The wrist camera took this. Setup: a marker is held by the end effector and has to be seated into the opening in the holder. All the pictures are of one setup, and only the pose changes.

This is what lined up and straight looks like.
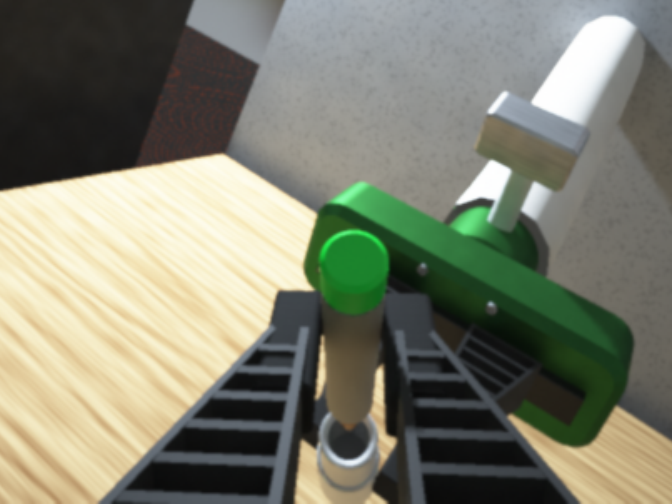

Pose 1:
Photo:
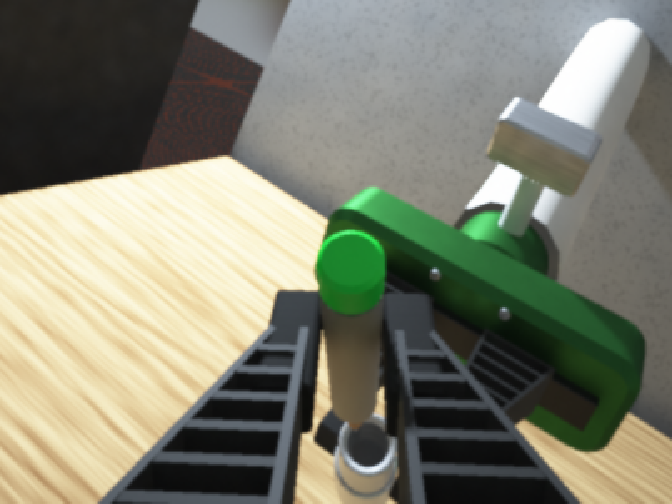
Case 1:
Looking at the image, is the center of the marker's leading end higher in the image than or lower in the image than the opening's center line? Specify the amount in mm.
higher, 1.5 mm

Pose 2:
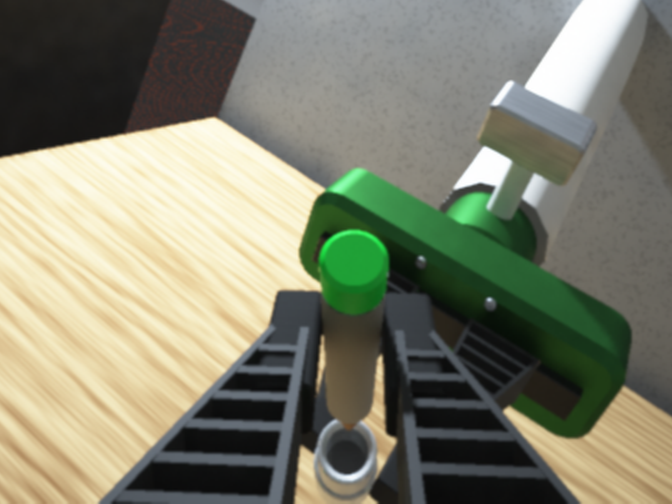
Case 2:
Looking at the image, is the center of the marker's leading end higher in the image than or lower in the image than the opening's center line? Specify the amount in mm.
higher, 4.6 mm

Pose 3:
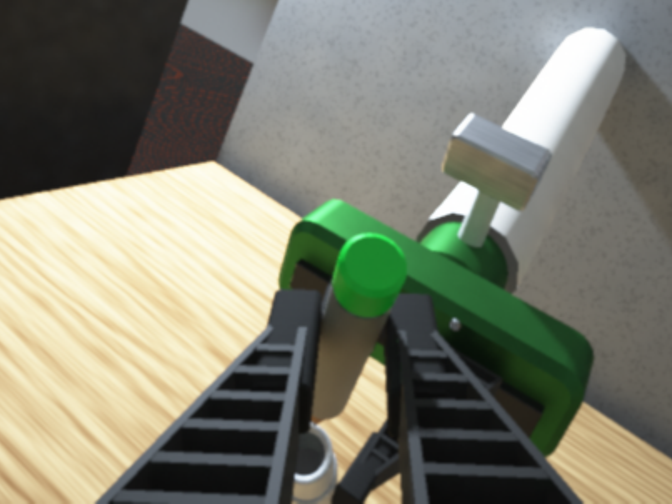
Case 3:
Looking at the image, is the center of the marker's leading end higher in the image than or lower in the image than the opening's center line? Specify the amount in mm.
higher, 2.5 mm

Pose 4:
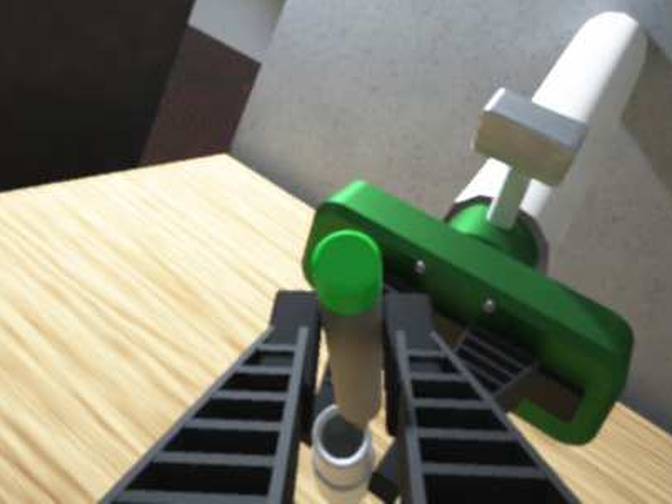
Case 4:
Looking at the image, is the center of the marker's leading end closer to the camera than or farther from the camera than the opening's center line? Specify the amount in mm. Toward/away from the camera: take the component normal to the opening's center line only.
farther, 0.4 mm
